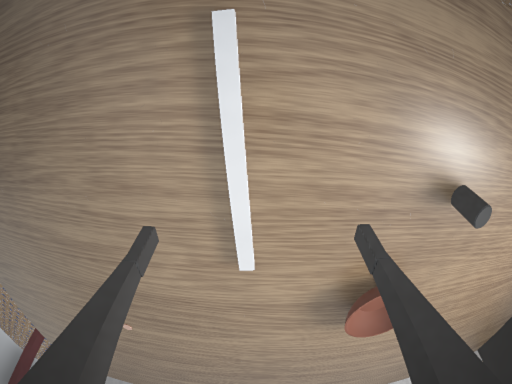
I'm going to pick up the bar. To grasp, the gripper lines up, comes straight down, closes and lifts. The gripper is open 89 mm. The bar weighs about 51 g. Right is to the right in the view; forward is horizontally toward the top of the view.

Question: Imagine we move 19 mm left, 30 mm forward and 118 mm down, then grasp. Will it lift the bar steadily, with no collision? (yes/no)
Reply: yes
